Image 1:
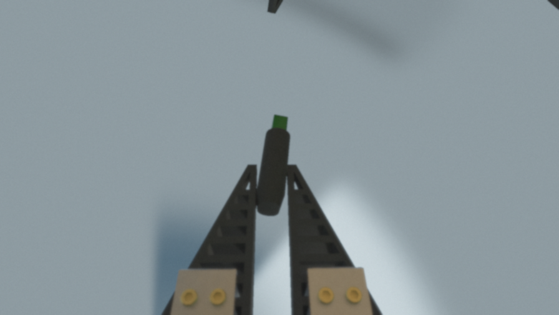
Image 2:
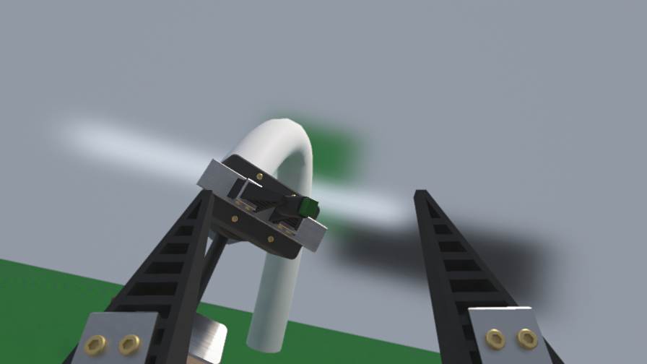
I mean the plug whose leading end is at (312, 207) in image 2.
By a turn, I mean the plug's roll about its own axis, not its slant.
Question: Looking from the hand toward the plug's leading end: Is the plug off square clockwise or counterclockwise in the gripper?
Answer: Clockwise
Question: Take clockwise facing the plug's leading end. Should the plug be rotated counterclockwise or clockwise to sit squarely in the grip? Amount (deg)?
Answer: Clockwise, 8°
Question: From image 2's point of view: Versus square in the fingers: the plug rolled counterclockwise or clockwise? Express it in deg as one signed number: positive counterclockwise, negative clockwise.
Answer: 8
